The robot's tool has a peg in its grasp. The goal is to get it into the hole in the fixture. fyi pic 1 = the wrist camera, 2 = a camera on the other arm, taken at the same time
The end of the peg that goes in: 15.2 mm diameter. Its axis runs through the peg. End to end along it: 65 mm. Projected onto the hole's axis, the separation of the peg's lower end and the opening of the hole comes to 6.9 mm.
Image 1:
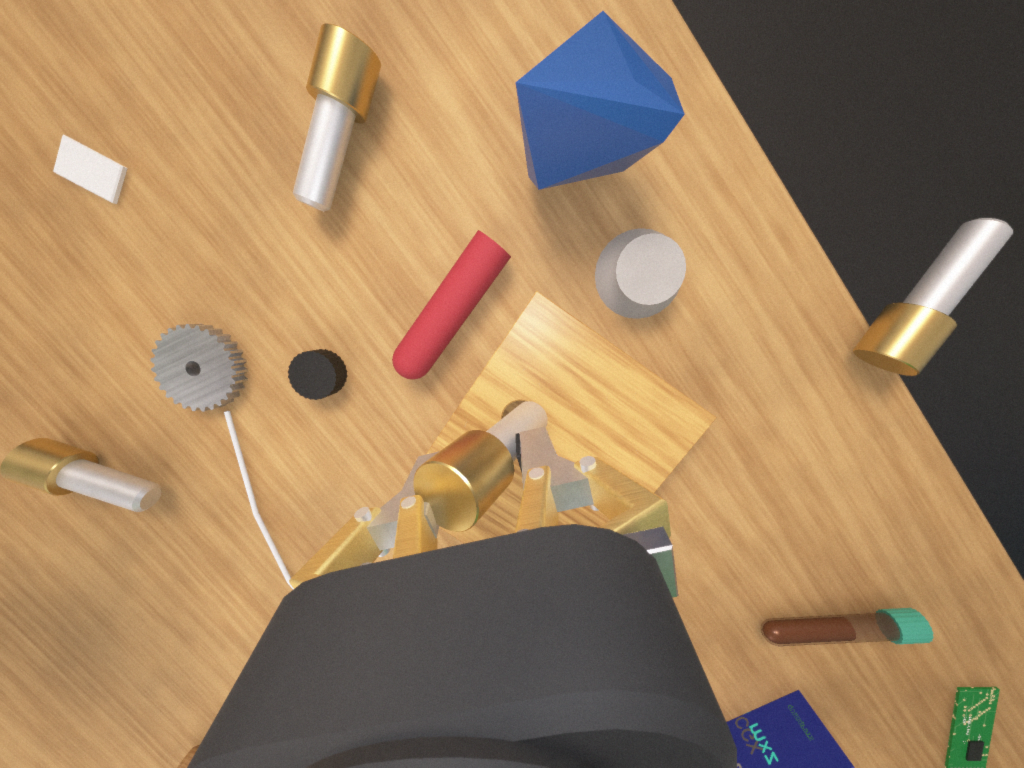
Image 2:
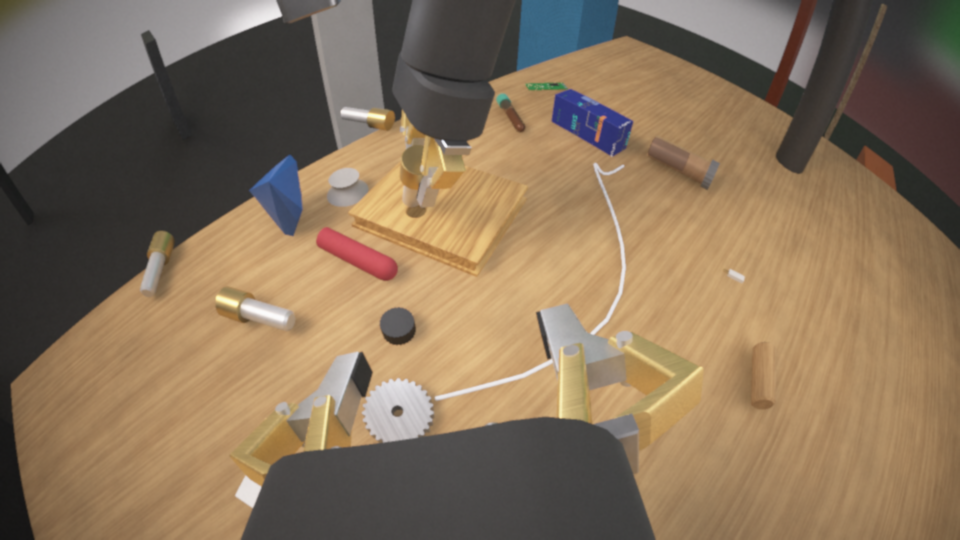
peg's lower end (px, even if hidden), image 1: [533, 415]
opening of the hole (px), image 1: [520, 418]
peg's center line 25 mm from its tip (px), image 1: [507, 440]
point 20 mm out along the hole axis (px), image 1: [518, 431]
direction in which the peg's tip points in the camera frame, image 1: [0.45, -0.30, 0.84]
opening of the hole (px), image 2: [416, 210]
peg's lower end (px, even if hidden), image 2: [411, 199]
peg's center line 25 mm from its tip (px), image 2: [413, 186]
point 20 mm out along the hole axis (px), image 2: [413, 191]
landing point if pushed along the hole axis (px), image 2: [412, 206]
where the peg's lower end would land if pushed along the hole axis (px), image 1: [533, 411]
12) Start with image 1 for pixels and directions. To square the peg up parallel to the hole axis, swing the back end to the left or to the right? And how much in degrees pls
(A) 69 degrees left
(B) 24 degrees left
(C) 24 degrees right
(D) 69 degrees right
C
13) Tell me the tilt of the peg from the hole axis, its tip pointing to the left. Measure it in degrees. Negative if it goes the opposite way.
-24
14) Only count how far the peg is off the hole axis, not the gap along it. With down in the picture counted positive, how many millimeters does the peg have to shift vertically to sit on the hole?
3.1 mm
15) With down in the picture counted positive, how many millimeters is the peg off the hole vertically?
-3.1 mm
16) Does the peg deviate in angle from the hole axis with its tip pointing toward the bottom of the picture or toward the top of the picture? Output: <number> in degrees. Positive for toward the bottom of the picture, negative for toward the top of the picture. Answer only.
-9
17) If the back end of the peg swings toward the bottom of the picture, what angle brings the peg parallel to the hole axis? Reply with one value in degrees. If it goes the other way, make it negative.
-9
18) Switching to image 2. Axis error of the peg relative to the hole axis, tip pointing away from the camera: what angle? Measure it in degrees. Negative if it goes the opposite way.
25
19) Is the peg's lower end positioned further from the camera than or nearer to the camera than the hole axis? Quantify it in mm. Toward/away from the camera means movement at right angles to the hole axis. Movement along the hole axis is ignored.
6.2 mm further
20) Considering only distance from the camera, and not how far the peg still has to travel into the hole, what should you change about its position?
Move it closer to the camera
